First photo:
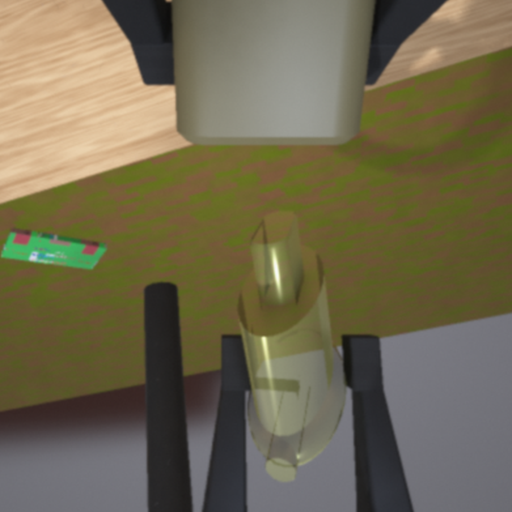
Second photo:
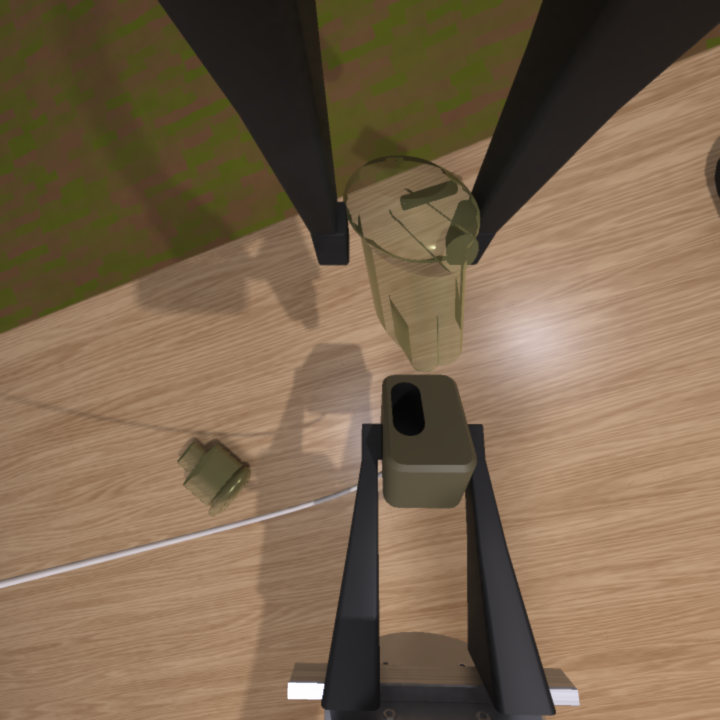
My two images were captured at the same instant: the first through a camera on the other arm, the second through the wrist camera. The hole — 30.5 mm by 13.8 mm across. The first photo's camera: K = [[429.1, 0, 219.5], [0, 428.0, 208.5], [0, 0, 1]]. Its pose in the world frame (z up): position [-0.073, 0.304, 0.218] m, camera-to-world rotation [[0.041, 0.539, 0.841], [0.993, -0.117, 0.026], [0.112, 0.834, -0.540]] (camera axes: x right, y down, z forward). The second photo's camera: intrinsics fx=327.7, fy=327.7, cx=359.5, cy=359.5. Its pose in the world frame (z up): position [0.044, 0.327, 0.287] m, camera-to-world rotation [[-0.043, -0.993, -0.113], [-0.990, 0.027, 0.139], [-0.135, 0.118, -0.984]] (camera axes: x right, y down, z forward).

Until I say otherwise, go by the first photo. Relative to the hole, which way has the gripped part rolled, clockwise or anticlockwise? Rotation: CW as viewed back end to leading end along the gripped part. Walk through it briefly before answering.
Across its leading end, its midline runs from (258, 226) to (291, 225)
Matched to the hole, that would run from (257, 228) to (291, 223)
So it's rolled about 18° anticlockwise
Answer: Anticlockwise
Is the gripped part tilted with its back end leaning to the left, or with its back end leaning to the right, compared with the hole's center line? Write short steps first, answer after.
Leading end at (274, 225)
50 mm back along its center line: (295, 370)
If it were straight, that would be at (267, 365)
The difference has a component of 28.1 px to the right
At about 3.13 px/mm, that's 28.1 / 3.13 = 9.0 mm
Its back end leans asin(9.0 / 50) = 10° that way, so its leading end points to the left
Answer: Right
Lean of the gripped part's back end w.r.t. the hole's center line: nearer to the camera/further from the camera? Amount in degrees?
2 degrees nearer
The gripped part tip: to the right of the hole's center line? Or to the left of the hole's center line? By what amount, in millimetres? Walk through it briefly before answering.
Leading end at (274, 225), hole at (287, 120)
Gap along the axis ≈ 30.7 mm
Pushed straight in, it lands at (279, 117)
Its miss has a component of 7.2 px to the left
Scale that way ≈ 3.96 px/mm
Offset = 7.2 / 3.96 = 1.8 mm
Answer: 1.8 mm left
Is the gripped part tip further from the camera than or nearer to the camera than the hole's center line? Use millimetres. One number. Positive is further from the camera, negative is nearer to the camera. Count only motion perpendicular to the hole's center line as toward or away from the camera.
+3.5
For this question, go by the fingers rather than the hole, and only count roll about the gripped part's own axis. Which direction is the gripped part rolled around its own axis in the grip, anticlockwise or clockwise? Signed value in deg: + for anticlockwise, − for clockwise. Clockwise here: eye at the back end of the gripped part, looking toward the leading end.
+18
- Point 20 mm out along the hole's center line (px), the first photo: (282, 194)
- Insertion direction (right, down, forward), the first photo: [0.00, -0.93, -0.36]
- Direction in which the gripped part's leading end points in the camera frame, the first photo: [-0.17, -0.94, -0.29]
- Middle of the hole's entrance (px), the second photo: (407, 407)
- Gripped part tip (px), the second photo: (416, 349)
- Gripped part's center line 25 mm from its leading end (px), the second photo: (411, 297)
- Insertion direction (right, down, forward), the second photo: [0.01, 0.74, 0.68]
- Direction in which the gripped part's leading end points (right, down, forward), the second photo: [0.19, 0.68, 0.71]
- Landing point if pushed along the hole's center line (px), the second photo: (409, 400)
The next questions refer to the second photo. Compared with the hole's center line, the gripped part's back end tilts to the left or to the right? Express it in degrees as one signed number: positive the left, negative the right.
+9
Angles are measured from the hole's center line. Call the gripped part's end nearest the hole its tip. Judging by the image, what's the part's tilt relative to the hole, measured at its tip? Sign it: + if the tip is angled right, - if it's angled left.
9°
